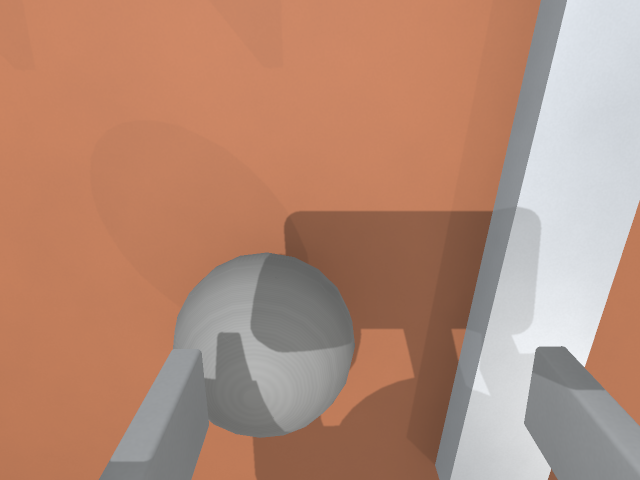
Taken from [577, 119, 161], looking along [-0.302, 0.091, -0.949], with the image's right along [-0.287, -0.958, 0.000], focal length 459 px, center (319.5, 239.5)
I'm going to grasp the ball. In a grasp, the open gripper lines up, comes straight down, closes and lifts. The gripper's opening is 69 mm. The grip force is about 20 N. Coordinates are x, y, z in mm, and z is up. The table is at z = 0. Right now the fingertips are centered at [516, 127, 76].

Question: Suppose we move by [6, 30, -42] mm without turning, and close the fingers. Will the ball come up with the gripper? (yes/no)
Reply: yes

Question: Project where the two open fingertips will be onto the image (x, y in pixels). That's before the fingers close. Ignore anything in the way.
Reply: [140, 309] and [366, 307]

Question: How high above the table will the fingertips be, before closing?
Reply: 35 mm

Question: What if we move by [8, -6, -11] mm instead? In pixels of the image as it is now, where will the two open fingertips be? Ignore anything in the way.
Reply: [228, 323] and [524, 321]

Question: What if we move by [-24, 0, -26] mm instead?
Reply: [258, 397] and [500, 395]

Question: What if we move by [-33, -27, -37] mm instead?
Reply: [355, 379] and [578, 377]

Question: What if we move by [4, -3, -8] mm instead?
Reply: [221, 344] and [522, 342]
